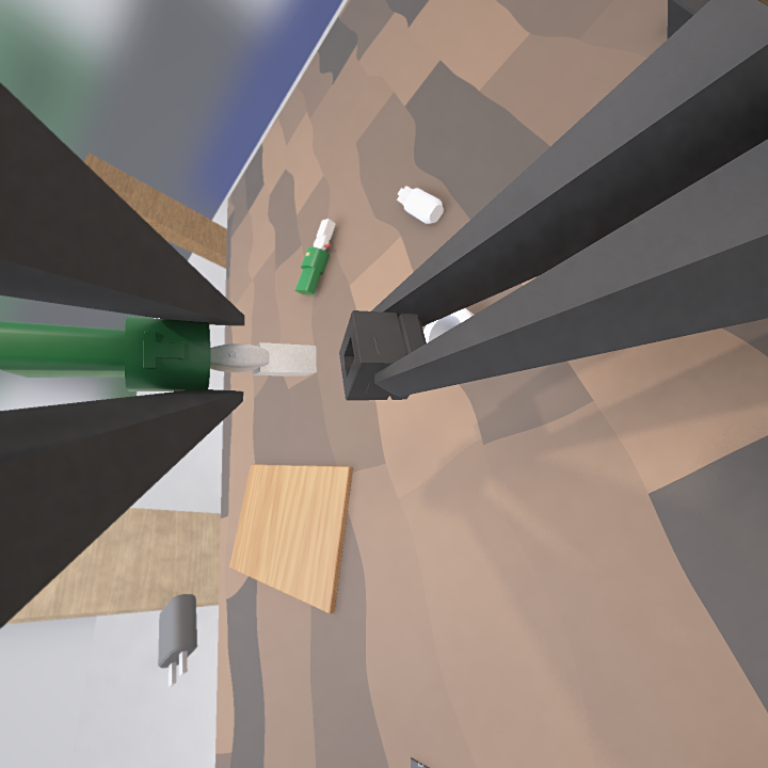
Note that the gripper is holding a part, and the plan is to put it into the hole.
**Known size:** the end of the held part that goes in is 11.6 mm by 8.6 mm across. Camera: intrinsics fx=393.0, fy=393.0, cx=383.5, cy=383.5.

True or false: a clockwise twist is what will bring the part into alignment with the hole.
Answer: False
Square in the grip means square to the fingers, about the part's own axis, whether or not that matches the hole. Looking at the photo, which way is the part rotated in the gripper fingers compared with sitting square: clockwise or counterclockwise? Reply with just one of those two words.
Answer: counterclockwise
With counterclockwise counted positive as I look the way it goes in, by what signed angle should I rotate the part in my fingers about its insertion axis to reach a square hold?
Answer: -9°
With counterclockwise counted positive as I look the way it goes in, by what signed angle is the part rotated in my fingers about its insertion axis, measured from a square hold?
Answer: 9°
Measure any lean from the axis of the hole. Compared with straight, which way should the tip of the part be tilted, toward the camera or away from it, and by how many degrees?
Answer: Toward the camera, 10°
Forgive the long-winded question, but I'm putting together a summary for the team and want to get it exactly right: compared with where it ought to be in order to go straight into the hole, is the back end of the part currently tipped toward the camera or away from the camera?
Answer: Toward
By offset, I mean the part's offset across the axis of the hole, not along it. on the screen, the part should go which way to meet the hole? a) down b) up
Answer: b
